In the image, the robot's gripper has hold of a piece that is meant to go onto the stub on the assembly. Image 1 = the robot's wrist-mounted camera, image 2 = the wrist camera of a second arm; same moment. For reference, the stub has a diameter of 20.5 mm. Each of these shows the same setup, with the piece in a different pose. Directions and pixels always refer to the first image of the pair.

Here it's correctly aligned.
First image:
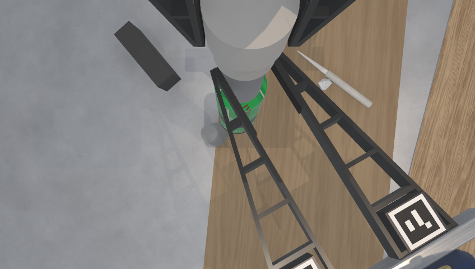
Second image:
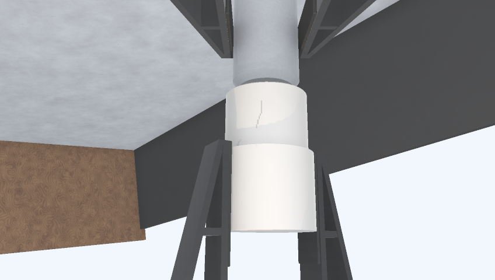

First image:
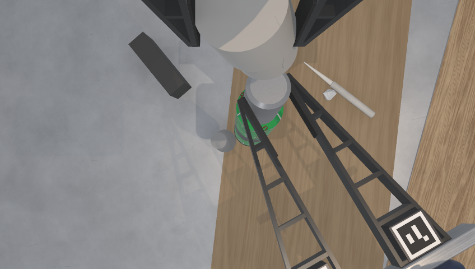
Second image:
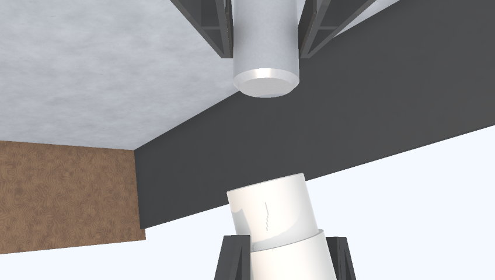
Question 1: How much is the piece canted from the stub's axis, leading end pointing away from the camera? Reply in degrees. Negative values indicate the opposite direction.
+6
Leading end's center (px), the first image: (265, 48)
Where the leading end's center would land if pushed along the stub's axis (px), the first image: (259, 69)

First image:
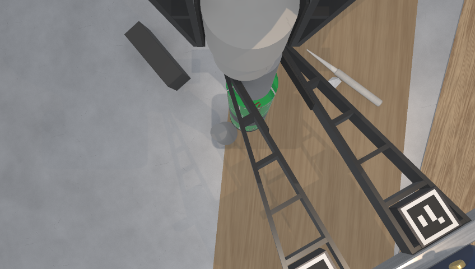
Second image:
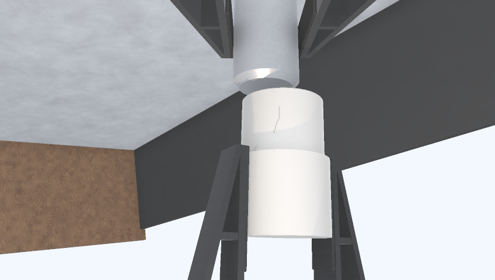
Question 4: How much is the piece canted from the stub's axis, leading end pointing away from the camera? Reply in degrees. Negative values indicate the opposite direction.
0
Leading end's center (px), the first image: (244, 49)
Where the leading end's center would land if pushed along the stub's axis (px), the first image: (244, 53)

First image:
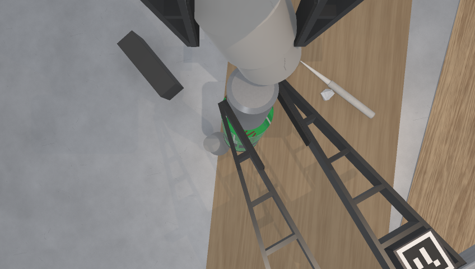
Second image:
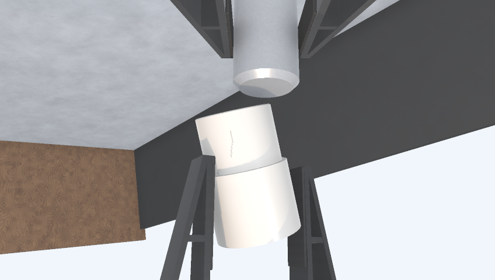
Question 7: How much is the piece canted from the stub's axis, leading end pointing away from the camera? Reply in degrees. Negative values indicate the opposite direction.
-3
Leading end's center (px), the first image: (268, 54)
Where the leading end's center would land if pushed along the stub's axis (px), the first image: (267, 59)
